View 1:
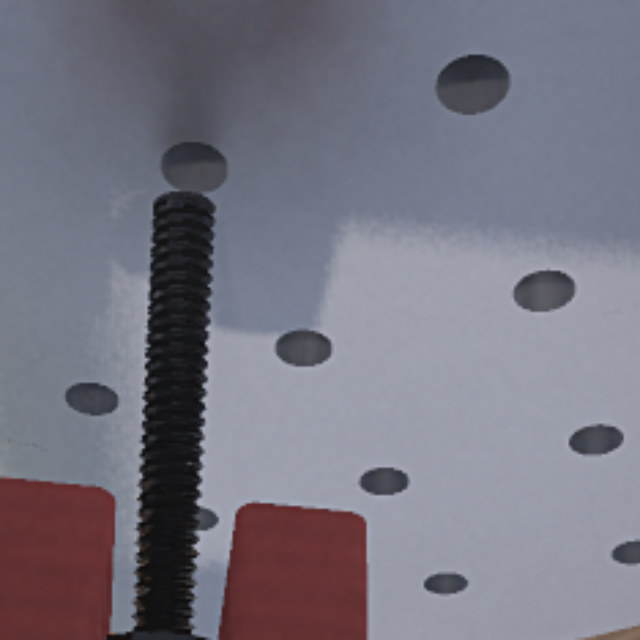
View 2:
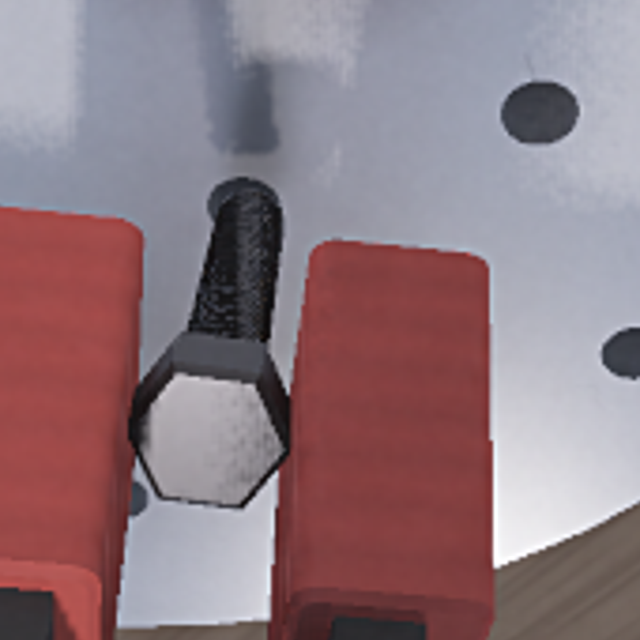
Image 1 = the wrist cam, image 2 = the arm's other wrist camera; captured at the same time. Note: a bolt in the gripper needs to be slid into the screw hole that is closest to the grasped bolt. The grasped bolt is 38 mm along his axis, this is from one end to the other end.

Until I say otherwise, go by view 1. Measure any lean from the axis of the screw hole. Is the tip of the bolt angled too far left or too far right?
Too far left
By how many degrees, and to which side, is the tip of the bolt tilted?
2° to the left
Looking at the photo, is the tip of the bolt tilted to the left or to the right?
To the left.
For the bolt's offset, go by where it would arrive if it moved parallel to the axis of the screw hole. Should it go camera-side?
Yes.
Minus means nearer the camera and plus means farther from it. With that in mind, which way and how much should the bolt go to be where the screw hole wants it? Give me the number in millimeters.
-0.9 mm
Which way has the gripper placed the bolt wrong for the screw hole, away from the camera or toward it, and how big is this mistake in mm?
Away from the camera, 0.9 mm.
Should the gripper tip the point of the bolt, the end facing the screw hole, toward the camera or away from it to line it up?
Away from it
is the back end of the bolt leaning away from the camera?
yes
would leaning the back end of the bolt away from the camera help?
no
